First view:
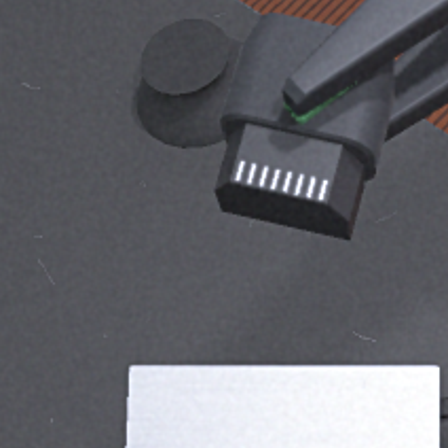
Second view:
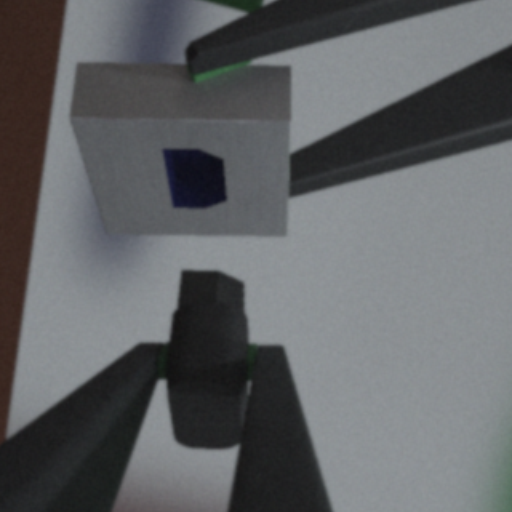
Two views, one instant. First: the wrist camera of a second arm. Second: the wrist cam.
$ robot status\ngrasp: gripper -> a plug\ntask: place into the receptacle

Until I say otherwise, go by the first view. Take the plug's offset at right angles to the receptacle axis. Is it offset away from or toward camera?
Toward
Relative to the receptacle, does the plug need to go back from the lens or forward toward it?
Back from the lens, 5.1 mm.
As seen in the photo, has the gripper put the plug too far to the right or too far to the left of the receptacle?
It has put it too far to the left.
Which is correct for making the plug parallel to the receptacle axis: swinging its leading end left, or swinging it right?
right
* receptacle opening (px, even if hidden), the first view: (305,400)
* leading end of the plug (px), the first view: (281,210)
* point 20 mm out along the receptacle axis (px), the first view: (306,288)
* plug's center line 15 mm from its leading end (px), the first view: (303,131)
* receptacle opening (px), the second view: (196,180)
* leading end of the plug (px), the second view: (215,305)
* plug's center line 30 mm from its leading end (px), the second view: (206,412)
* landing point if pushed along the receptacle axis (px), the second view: (220,190)
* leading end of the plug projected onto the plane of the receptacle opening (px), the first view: (278,392)
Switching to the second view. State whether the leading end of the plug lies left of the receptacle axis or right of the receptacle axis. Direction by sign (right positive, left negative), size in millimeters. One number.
5.9
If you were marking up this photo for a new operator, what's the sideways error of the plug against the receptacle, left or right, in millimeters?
Right, 5.9 mm
